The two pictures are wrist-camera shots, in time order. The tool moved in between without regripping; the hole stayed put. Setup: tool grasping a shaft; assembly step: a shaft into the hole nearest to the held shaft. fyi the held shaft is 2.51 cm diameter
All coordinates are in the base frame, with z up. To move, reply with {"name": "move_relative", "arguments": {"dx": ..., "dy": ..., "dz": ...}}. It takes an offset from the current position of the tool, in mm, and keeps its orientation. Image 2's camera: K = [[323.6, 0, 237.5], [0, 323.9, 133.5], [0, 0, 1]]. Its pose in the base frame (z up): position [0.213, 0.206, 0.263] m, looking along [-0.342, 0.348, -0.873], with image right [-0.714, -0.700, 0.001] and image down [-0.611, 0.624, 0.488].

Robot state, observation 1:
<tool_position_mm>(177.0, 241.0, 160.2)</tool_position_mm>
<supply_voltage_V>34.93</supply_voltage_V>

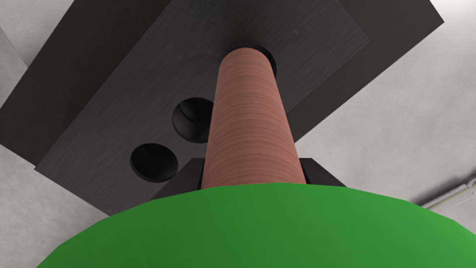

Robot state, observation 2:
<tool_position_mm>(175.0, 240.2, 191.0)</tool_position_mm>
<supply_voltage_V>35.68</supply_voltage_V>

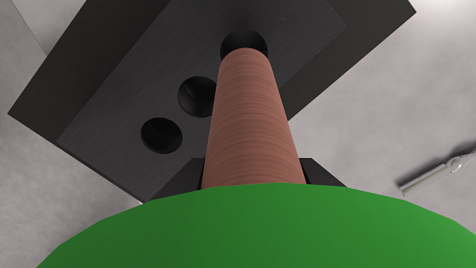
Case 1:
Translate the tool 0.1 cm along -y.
{"name": "move_relative", "arguments": {"dx": 0.0, "dy": -1.0, "dz": 0.0}}

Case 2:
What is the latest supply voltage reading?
35.68 V
